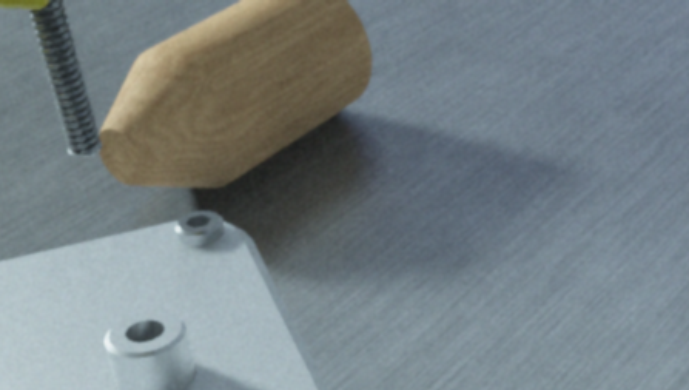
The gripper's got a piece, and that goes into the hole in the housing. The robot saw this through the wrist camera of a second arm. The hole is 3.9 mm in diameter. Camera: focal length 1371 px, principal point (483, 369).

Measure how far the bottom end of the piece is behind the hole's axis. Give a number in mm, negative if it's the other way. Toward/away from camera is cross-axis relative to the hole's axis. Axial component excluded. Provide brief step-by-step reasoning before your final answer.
Leading end at (85, 149), hole at (144, 331)
Gap along the axis ≈ 20.9 mm
Pushed straight in, it lands at (133, 343)
Its miss has a component of 9.7 px toward the viewer
Scale that way ≈ 5.65 px/mm
Offset = 9.7 / 5.65 = 1.7 mm
Final answer: -1.7
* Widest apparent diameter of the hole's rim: 41 px
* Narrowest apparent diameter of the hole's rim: 21 px
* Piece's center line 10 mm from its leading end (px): (56, 45)
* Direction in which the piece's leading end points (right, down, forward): [0.05, 0.76, 0.65]
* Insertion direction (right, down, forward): [0.05, 0.80, 0.60]
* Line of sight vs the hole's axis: 57 degrees
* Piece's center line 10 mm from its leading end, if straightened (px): (58, 41)
